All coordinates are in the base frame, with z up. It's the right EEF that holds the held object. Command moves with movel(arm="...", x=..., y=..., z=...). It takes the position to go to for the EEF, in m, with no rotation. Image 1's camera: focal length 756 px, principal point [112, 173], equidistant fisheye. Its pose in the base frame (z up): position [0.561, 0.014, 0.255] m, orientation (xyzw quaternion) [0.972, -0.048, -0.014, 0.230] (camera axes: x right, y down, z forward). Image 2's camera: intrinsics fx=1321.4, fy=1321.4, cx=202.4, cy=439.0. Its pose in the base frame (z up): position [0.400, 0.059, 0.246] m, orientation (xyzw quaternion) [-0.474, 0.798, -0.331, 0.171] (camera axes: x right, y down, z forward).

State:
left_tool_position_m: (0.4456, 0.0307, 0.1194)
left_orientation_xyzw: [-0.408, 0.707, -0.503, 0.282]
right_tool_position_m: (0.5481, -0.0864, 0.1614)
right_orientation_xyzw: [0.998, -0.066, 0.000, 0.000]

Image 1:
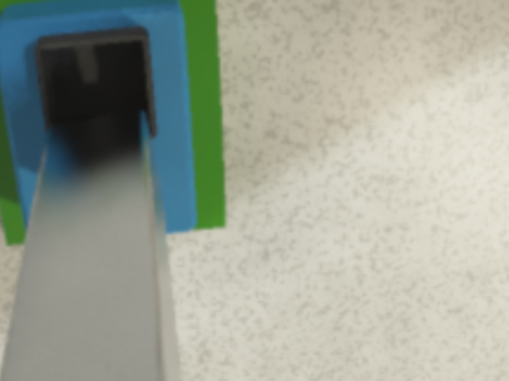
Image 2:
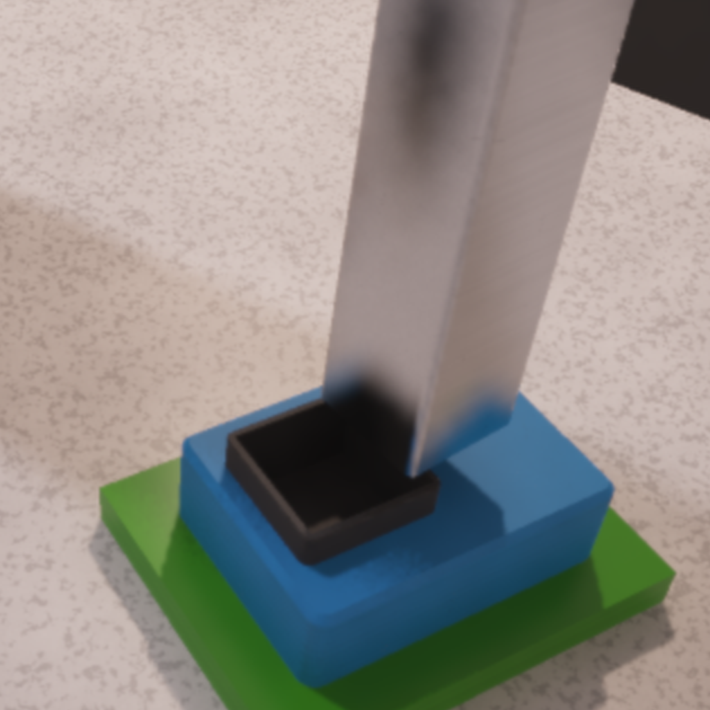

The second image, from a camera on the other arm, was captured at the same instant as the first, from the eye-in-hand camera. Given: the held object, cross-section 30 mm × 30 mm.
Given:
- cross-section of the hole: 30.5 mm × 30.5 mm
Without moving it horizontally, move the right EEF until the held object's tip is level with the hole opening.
movel(arm="right", x=0.5481, y=-0.0864, z=0.1559)

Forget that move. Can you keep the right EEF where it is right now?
movel(arm="right", x=0.5481, y=-0.0864, z=0.1614)
